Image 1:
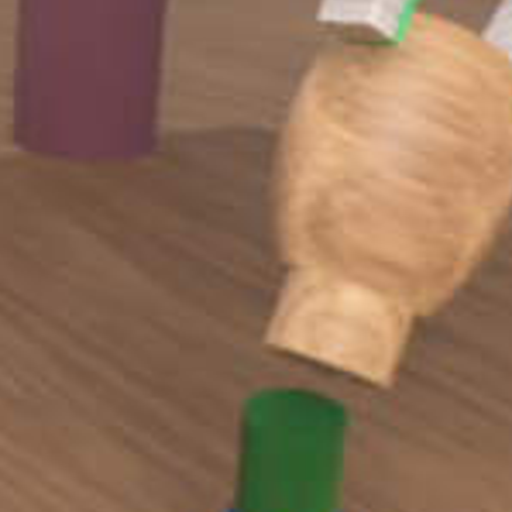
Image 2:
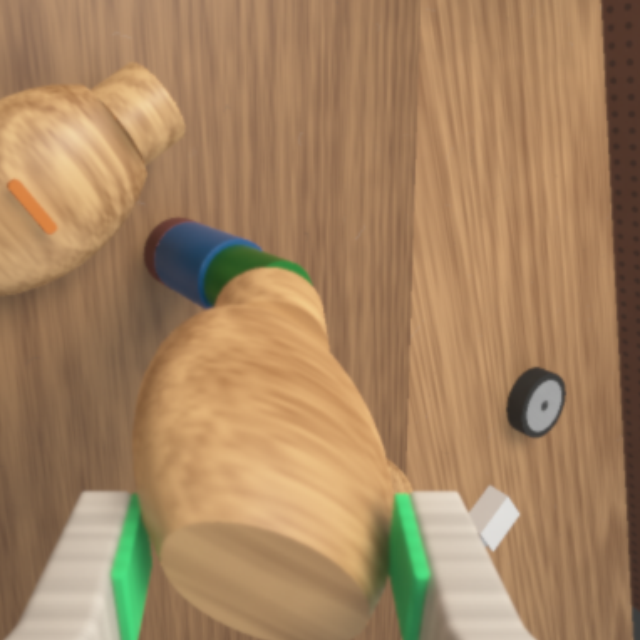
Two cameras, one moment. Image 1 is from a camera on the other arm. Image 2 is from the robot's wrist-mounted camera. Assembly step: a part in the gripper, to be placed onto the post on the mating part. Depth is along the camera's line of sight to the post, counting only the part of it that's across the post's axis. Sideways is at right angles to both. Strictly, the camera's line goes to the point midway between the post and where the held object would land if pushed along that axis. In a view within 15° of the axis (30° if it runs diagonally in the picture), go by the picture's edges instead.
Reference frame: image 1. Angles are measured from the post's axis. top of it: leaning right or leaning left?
right
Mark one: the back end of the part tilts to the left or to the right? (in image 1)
right
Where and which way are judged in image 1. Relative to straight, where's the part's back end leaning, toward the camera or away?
It's leaning away from the camera.
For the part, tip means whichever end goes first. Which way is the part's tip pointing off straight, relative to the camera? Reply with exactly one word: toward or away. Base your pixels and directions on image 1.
toward
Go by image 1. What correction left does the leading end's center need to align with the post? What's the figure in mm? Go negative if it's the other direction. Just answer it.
+5.1
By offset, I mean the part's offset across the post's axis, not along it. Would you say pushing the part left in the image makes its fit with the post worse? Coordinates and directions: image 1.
No
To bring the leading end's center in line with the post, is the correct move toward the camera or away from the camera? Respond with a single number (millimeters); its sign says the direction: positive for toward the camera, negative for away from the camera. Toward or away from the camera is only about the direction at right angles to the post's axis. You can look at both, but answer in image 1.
+5.9
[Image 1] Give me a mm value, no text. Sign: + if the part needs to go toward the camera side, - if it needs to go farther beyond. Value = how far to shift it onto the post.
5.9
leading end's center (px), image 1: x=325, y=368
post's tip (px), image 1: x=294, y=411
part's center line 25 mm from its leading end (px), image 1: x=367, y=253
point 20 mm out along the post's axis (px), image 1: x=304, y=318
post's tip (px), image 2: x=279, y=300
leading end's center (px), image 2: x=268, y=316
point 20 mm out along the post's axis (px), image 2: x=325, y=322
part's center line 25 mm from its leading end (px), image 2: x=268, y=377
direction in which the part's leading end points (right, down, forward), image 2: [0.00, -0.41, 0.91]
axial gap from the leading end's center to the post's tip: 7.2 mm
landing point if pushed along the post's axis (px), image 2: x=253, y=308
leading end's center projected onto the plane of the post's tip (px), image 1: x=321, y=401
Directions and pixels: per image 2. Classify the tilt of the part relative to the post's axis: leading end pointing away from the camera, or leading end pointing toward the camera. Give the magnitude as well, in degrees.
21° away
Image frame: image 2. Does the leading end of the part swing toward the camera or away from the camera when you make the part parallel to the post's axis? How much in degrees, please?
21° toward
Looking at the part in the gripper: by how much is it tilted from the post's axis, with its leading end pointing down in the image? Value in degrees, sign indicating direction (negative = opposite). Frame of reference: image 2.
-26
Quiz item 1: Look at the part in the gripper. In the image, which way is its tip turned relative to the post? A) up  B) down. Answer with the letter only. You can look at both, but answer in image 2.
A
